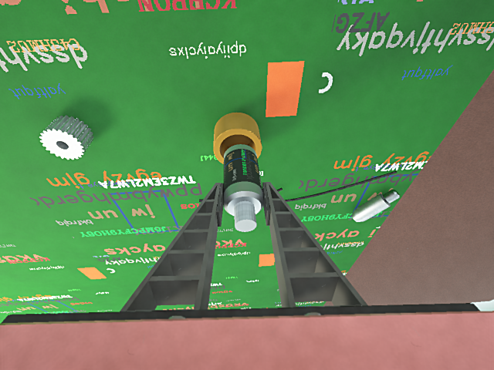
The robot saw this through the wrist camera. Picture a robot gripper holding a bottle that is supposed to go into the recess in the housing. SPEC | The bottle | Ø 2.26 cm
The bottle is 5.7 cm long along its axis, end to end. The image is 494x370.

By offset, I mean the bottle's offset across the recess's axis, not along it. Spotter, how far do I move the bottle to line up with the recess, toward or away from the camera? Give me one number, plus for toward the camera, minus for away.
-6 mm

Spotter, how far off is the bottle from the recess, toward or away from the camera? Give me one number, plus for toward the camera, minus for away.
+6 mm

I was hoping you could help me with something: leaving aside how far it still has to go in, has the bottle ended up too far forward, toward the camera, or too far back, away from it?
forward

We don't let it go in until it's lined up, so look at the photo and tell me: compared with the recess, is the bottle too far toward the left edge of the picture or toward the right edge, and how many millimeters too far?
Toward the right edge, 1 mm

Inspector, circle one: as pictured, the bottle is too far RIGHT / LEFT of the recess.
Right

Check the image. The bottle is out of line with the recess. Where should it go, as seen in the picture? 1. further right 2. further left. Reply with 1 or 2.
2
